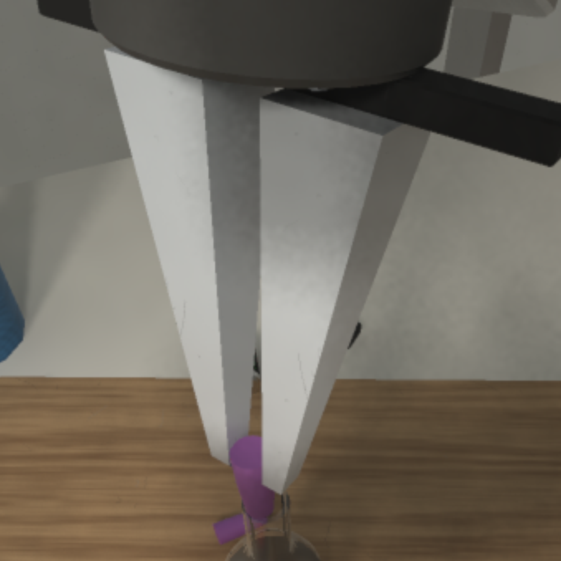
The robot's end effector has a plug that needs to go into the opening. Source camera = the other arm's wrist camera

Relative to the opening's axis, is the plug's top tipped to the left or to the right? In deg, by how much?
1.6° left
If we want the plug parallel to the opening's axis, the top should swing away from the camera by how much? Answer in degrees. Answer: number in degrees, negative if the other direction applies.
-2.0
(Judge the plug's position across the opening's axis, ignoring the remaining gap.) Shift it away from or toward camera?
Away
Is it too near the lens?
Yes
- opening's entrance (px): (265, 501)
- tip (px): (259, 506)
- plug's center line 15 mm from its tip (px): (255, 478)
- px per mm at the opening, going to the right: 3.1
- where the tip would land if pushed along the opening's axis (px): (260, 509)
